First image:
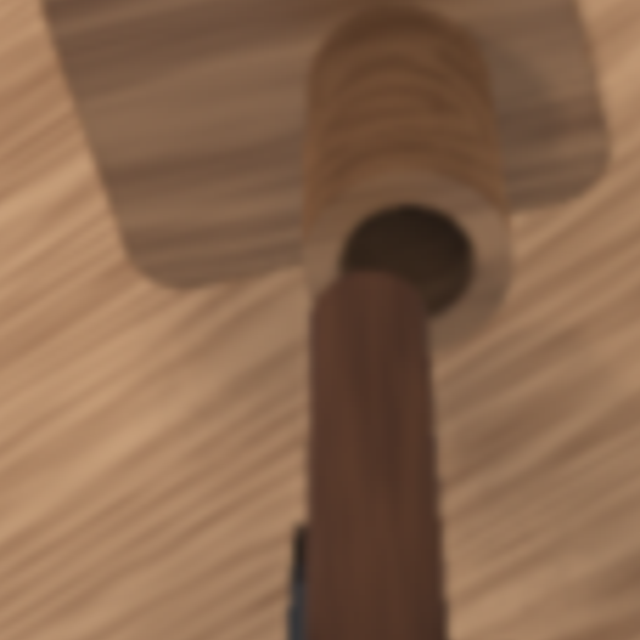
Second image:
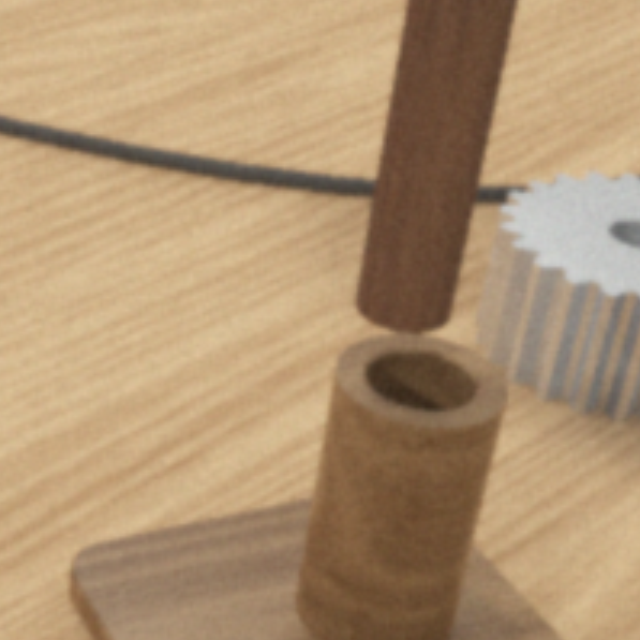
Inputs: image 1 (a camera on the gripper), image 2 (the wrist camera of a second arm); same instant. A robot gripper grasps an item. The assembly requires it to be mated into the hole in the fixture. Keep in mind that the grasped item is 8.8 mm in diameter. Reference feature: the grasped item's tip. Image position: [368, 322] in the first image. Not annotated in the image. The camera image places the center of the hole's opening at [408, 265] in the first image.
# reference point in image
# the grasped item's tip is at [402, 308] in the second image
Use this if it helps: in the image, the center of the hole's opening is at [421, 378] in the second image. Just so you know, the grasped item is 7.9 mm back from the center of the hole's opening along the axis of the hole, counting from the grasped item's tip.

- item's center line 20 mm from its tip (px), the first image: [373, 485]
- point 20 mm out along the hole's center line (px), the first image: [417, 416]
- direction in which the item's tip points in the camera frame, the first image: [-0.02, -0.41, 0.91]
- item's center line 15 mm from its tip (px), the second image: [431, 160]
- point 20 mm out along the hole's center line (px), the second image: [460, 189]
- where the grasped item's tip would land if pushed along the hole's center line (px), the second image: [388, 379]
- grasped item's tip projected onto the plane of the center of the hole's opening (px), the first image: [366, 265]
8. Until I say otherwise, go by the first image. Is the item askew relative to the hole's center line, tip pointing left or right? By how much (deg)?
0.0°
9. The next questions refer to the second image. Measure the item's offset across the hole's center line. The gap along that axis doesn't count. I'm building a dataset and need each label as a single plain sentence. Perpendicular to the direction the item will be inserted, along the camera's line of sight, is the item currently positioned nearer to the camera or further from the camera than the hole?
It is positioned nearer to the camera.
